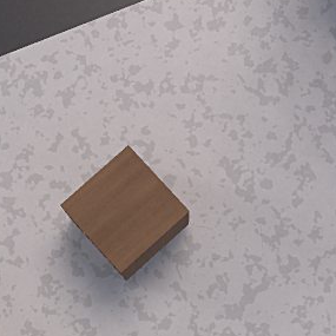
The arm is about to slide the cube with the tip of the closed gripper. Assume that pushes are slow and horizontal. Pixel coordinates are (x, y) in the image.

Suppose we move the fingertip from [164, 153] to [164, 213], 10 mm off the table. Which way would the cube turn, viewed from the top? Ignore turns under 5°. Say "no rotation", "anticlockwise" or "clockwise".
clockwise
